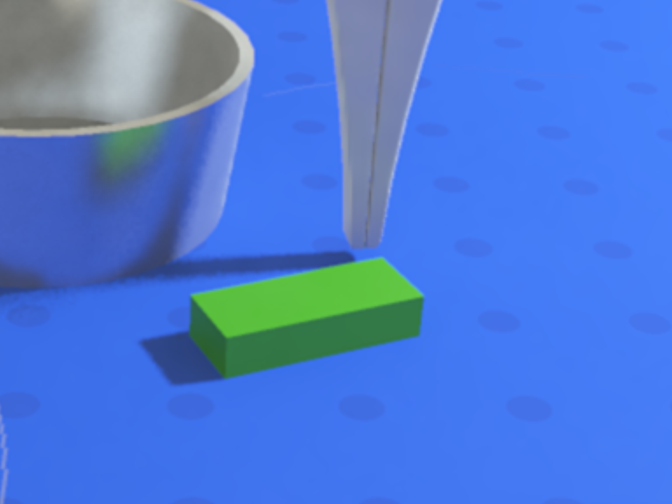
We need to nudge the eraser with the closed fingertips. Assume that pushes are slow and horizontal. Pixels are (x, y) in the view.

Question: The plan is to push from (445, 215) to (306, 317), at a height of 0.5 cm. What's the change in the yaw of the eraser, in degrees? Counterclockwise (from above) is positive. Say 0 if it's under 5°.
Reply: -15
